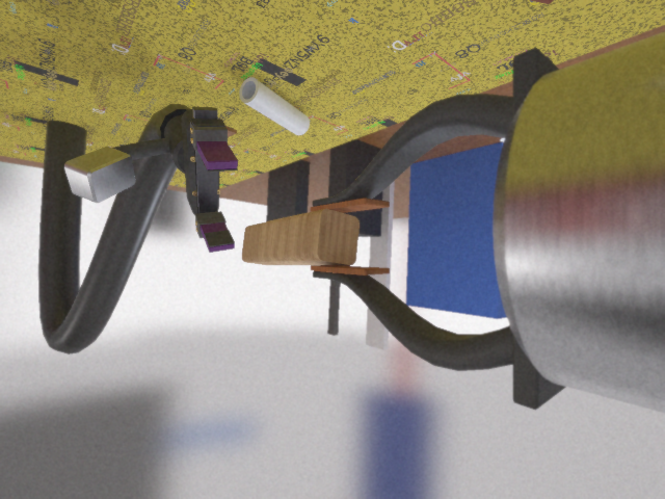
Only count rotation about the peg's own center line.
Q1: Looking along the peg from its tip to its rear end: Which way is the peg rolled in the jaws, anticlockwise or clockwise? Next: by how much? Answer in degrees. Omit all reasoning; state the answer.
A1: anticlockwise, 9°
